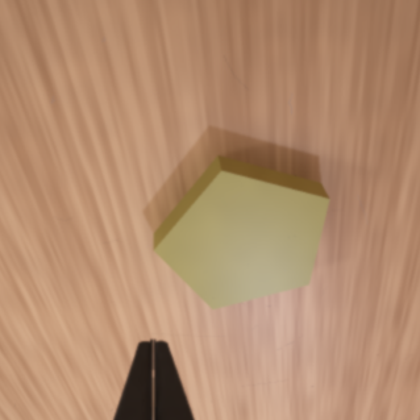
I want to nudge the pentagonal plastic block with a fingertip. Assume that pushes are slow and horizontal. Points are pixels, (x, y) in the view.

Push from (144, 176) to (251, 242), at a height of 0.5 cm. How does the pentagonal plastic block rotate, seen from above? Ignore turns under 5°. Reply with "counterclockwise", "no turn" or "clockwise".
no turn
